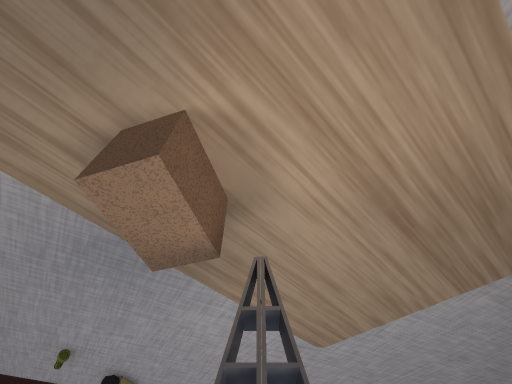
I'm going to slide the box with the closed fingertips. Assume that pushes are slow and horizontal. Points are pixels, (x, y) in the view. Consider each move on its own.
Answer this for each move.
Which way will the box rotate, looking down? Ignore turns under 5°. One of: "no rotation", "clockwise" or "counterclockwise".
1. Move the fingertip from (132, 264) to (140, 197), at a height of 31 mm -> clockwise
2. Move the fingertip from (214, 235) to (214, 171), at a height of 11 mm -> counterclockwise
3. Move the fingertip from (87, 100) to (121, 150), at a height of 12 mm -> counterclockwise
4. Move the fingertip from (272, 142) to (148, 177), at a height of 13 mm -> counterclockwise
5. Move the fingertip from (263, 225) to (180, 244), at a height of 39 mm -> clockwise
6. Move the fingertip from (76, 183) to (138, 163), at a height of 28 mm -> clockwise
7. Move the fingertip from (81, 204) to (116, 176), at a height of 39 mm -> clockwise
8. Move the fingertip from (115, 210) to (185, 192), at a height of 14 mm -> counterclockwise
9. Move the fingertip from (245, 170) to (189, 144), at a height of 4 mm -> counterclockwise
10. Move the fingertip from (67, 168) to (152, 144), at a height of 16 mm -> clockwise
